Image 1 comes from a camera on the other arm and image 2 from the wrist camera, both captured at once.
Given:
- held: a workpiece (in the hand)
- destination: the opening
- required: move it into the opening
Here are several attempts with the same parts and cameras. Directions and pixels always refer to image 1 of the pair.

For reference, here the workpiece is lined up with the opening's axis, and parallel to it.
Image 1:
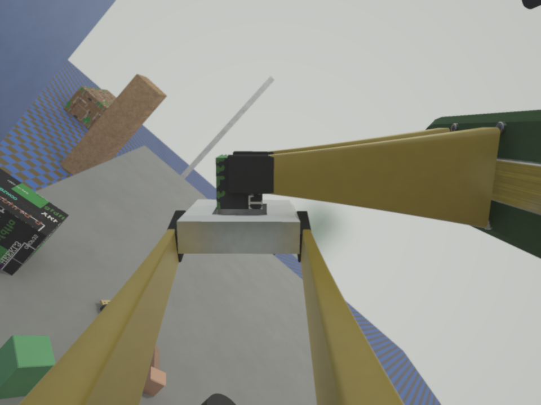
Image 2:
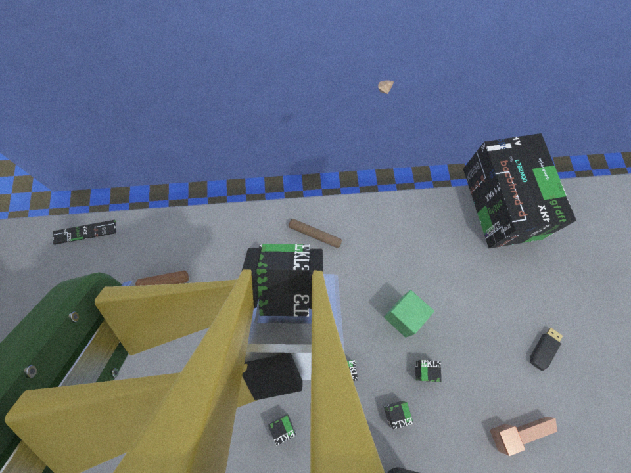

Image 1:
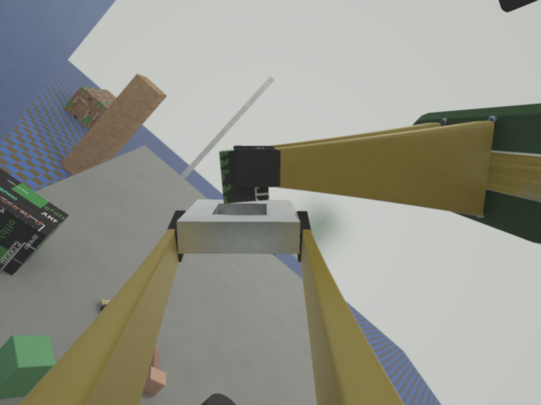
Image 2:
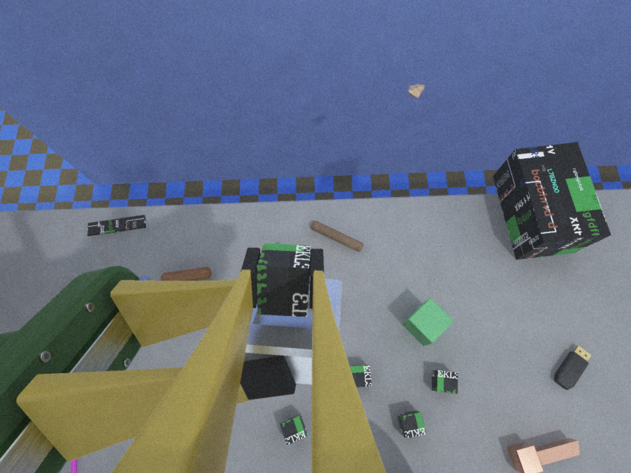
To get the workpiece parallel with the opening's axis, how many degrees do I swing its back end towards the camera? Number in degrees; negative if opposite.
2
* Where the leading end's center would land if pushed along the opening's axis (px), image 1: (246, 208)
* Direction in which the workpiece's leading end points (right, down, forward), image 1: [0.07, 0.98, 0.18]

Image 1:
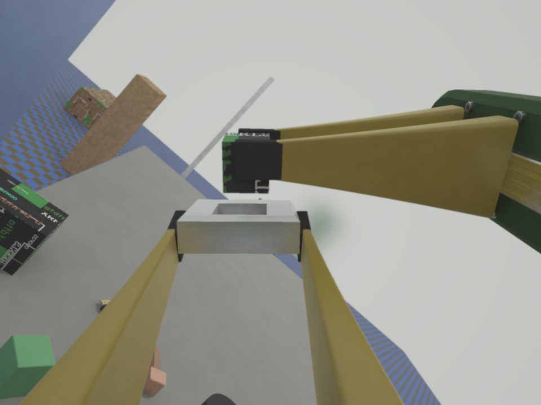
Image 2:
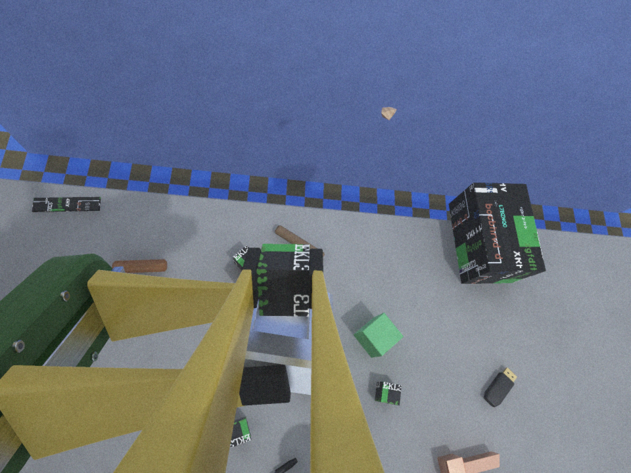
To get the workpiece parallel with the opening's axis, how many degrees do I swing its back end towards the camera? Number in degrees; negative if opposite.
-10
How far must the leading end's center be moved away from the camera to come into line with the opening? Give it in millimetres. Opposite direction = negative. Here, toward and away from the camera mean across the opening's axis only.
0
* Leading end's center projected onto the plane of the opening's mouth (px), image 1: (247, 208)
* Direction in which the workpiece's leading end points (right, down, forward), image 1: [-0.03, 0.93, 0.37]

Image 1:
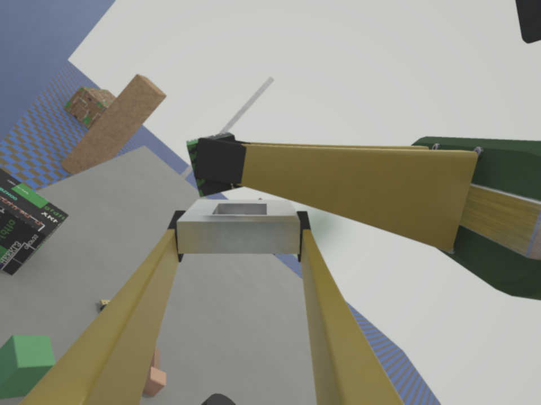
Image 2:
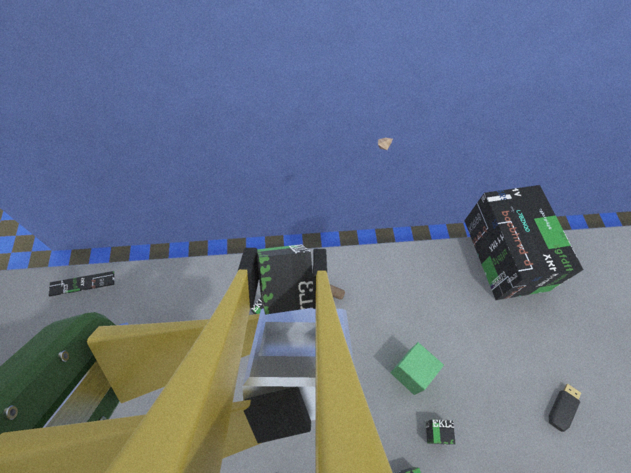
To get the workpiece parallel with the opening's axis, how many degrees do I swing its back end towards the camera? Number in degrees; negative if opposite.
-5
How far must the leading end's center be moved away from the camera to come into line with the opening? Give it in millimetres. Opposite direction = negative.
2
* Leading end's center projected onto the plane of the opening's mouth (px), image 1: (221, 209)
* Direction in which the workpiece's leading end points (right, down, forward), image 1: [0.19, 0.94, 0.30]

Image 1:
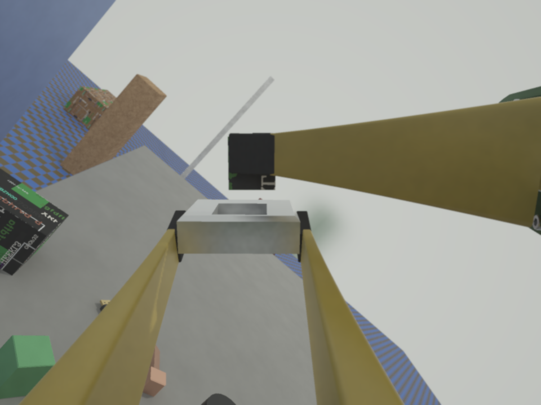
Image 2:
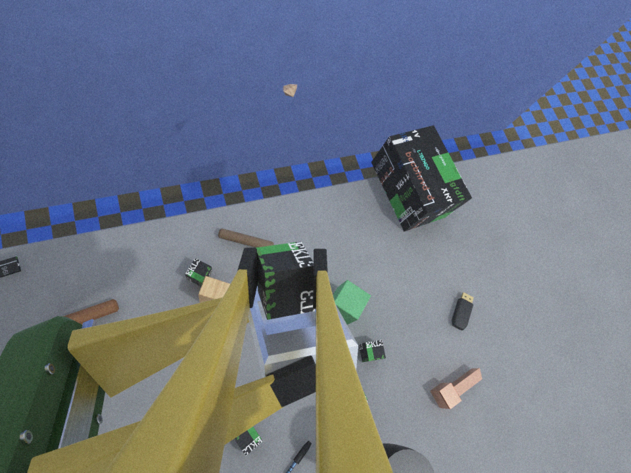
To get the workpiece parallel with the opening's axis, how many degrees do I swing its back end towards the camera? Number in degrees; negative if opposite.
0
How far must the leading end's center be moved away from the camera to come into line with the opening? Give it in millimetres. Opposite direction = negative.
2
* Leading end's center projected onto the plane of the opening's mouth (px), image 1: (252, 209)
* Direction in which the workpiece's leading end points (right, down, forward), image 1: [-0.01, 0.98, 0.20]
